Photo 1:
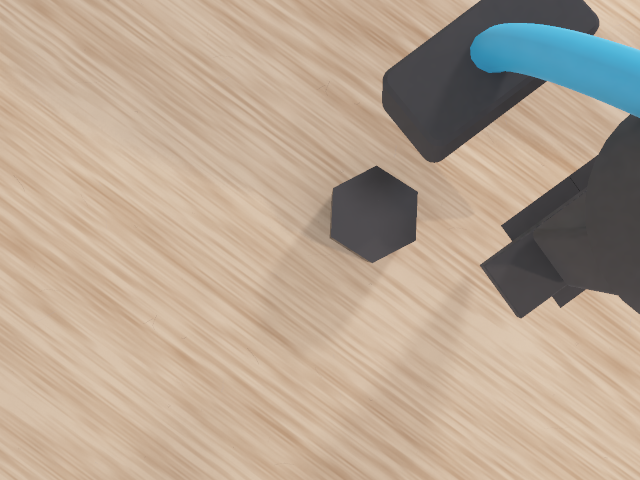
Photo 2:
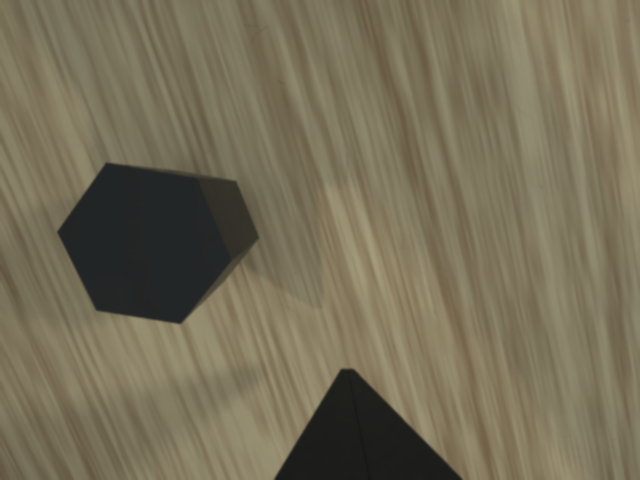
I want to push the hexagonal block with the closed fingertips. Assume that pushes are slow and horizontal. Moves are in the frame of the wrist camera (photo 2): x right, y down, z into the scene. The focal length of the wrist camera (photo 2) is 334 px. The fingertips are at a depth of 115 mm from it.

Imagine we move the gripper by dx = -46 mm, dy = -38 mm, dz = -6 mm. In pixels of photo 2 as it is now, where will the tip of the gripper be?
[206, 266]

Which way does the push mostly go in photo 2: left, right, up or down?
left

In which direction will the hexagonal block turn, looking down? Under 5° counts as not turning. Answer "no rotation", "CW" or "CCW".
no rotation

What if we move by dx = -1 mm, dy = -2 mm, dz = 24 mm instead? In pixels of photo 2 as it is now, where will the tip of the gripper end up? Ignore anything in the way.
[340, 346]

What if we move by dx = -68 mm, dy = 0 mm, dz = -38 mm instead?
[63, 444]
